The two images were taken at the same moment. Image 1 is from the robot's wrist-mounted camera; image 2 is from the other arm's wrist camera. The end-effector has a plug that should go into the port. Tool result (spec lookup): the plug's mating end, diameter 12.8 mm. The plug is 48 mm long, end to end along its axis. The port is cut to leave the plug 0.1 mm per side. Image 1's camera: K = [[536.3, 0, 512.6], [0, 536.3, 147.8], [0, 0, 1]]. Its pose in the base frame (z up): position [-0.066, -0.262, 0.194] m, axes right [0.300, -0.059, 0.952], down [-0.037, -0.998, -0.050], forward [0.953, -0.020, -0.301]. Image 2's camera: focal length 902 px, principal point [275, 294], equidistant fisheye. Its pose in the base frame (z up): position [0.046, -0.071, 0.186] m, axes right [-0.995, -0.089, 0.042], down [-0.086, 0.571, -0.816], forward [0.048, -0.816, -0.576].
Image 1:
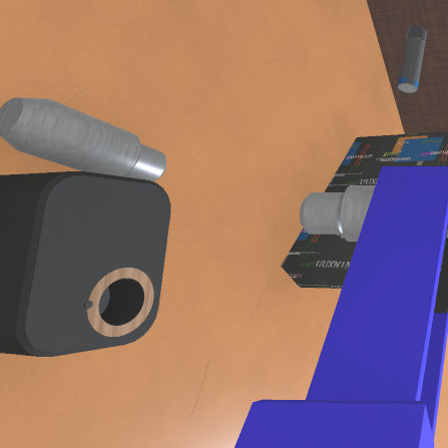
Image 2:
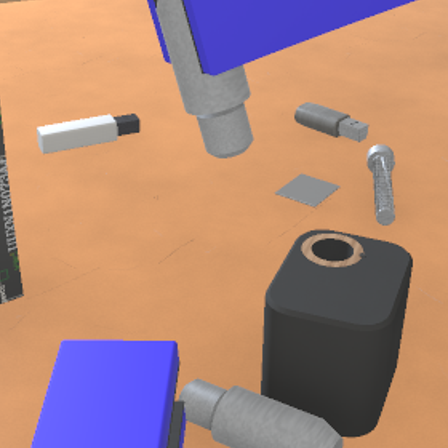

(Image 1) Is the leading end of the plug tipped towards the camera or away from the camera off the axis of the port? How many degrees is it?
Towards, 16°
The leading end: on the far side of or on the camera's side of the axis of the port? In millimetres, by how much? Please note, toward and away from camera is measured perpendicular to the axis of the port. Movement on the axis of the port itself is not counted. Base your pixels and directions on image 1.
Far side, 23.3 mm
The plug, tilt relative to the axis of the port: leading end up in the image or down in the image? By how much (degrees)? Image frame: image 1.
Down, 1°
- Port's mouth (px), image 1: [122, 301]
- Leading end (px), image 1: [305, 213]
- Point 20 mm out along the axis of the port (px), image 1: [176, 304]
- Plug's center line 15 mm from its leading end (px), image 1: [353, 213]
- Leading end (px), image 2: [231, 151]
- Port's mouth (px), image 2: [332, 249]
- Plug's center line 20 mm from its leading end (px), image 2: [211, 80]
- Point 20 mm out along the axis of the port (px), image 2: [337, 191]
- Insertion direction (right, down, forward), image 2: [-0.04, 0.82, 0.58]
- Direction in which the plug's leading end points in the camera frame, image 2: [0.23, 0.84, 0.49]
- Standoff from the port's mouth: 40.4 mm
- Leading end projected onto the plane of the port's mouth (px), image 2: [229, 278]
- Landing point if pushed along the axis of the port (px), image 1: [204, 214]
